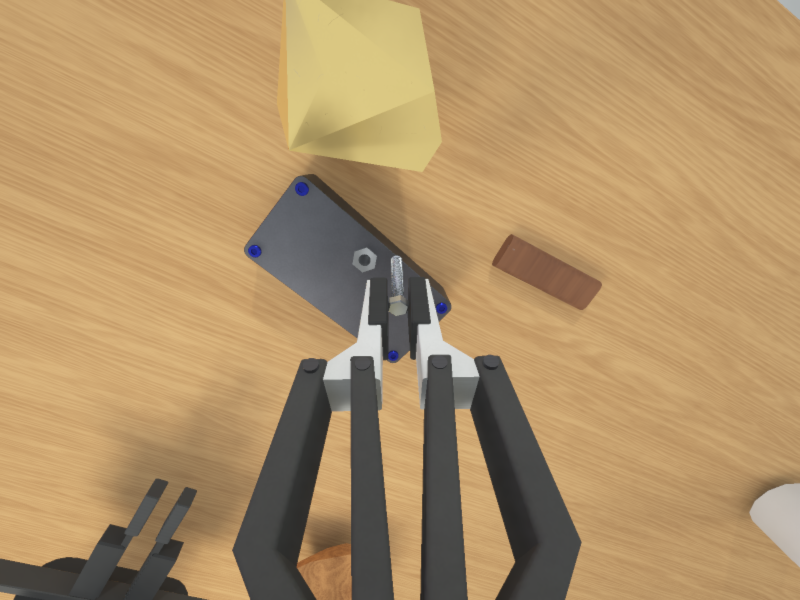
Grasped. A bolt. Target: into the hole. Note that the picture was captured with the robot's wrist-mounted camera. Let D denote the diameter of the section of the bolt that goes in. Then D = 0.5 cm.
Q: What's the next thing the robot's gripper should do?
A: Tilt the bolt's rear end 21.1° up in the image, pivoting on its leading end. Shift the bolt 15.8 mm left and 5.6 mm down in the image. Then slide it straight in.

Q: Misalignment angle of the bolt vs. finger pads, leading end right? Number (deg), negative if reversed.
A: 0.0
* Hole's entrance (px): (364, 260)
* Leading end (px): (396, 259)
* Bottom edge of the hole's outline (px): (364, 266)
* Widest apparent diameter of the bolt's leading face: 10 px
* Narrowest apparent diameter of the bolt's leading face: 8 px
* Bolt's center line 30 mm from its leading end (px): (398, 304)
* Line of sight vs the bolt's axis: 36.4°
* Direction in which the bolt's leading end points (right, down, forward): [-0.02, -0.69, 0.72]
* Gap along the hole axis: 19.8 mm
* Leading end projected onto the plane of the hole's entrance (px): (395, 249)
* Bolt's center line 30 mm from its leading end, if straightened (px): (399, 280)
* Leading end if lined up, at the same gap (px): (362, 271)
